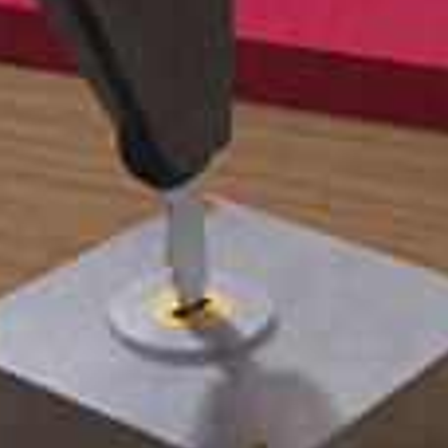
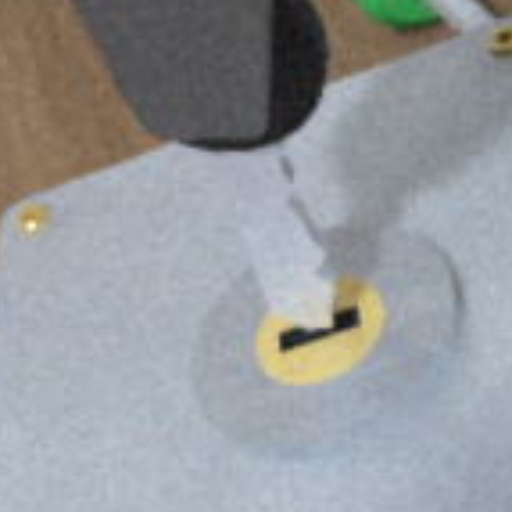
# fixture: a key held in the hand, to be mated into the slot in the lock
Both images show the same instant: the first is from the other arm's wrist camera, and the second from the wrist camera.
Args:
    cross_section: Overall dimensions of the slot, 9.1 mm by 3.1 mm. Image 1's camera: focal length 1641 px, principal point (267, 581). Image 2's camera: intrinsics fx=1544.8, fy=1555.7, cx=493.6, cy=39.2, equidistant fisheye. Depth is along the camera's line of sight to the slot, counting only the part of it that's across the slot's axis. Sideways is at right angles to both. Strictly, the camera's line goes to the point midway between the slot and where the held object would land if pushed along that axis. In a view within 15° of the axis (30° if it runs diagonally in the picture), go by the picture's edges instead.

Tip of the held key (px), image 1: (187, 303)
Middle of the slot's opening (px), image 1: (190, 307)
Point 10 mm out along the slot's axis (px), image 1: (188, 257)
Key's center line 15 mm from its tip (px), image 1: (181, 231)
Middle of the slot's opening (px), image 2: (319, 329)
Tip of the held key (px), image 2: (321, 319)
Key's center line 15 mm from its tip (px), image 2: (279, 214)
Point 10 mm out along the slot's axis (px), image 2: (282, 267)
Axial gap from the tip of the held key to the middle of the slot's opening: 1.2 mm
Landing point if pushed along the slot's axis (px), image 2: (325, 327)
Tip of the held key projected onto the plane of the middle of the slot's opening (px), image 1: (188, 309)

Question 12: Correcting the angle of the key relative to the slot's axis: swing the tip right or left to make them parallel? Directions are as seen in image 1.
Left

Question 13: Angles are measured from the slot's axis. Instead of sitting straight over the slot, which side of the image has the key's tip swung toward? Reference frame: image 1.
Right

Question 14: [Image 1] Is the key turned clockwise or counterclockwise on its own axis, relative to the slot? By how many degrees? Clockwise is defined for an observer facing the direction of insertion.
10° clockwise

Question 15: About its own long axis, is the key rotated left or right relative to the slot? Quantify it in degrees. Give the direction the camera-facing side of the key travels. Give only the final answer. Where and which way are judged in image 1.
10° left

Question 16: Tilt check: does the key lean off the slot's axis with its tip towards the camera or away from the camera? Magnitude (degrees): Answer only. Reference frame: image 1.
6° away

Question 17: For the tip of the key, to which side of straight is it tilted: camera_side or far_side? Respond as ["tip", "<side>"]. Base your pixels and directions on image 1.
["tip", "far_side"]

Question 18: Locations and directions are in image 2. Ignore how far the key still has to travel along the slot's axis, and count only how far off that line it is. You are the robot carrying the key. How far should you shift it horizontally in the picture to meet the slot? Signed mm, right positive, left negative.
-0.7 mm

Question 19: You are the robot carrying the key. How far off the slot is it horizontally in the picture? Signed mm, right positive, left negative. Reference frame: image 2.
+0.7 mm

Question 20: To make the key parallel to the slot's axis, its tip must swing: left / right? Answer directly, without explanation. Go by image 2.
Right

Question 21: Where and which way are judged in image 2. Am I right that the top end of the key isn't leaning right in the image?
No
